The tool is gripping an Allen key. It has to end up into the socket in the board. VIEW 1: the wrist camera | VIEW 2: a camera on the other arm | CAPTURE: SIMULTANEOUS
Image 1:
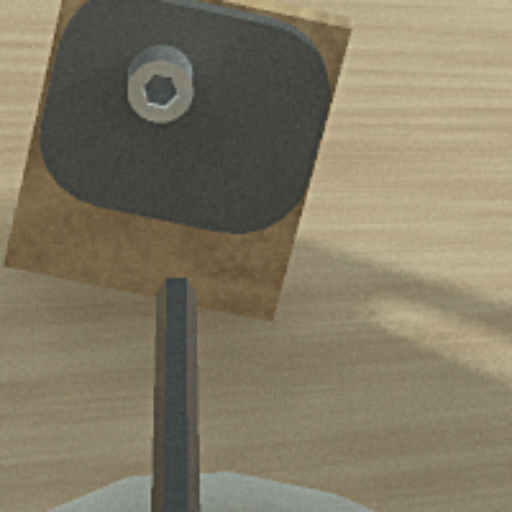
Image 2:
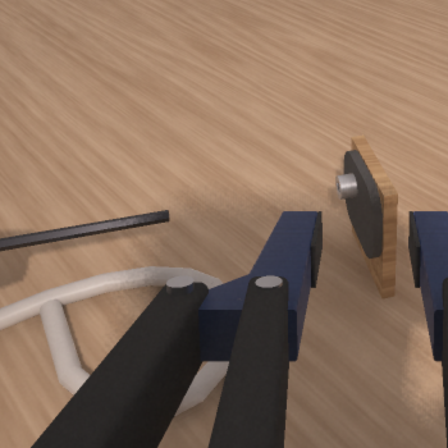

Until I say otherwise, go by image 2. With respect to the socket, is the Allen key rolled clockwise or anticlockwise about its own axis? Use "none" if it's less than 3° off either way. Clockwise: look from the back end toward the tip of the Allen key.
Anticlockwise

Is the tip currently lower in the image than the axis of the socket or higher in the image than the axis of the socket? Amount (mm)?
Higher, 0.5 mm

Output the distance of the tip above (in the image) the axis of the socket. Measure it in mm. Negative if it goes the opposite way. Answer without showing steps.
0.5

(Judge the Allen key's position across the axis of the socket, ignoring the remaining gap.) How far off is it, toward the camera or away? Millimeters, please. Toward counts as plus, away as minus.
+2.3 mm
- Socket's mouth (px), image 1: (160, 91)
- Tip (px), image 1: (176, 292)
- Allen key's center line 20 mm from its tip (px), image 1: (176, 413)
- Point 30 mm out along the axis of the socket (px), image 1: (157, 202)
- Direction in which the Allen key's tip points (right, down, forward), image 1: [0.00, -0.30, 0.96]
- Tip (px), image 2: (169, 215)
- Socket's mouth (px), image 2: (338, 187)
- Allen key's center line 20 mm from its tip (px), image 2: (96, 228)
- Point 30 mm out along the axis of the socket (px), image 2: (242, 204)
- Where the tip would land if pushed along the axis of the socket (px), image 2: (339, 185)
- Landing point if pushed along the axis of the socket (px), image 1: (177, 80)

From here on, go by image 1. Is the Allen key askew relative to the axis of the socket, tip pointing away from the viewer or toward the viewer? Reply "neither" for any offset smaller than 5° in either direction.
neither

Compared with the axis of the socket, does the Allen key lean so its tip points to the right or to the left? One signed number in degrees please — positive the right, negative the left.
0
